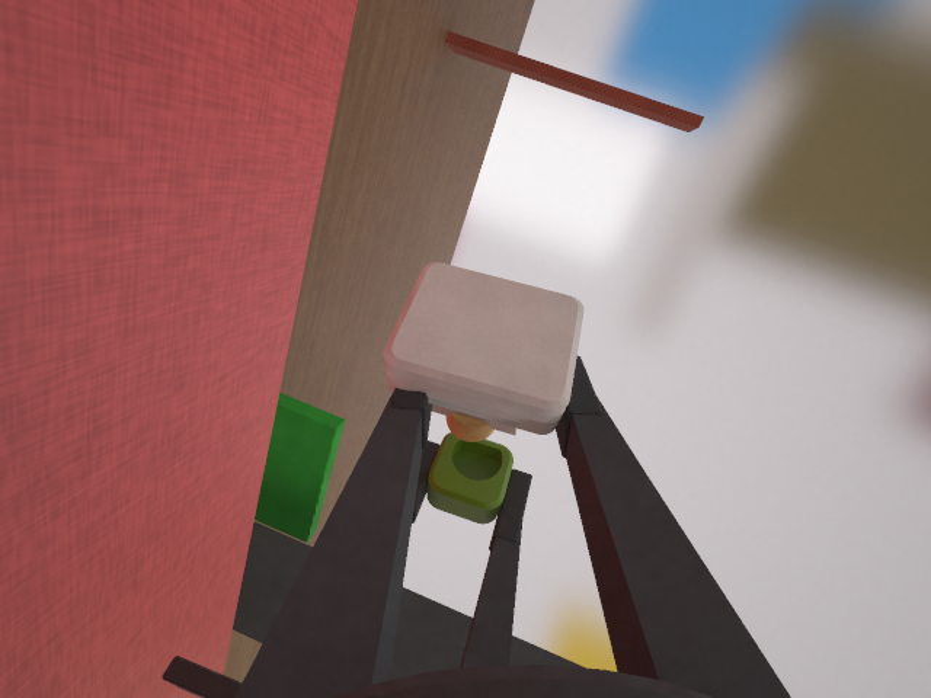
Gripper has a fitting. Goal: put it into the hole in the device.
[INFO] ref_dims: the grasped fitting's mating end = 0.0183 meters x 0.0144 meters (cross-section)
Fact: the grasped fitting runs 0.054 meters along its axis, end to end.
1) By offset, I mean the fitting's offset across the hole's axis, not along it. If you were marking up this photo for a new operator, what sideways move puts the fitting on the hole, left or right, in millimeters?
Right, 5.4 mm
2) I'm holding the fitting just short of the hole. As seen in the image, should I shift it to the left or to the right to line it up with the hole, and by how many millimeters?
To the right, 5.4 mm
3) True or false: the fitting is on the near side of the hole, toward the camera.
True
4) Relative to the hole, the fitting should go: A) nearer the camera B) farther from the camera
B
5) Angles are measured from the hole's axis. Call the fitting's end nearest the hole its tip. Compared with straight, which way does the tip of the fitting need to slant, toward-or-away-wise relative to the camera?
Toward the camera
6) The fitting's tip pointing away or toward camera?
away
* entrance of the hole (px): [477, 456]
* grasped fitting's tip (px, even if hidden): [471, 419]
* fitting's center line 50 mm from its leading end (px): [488, 333]
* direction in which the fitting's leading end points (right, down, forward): [-0.09, 0.60, 0.80]
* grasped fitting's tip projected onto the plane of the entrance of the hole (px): [463, 458]
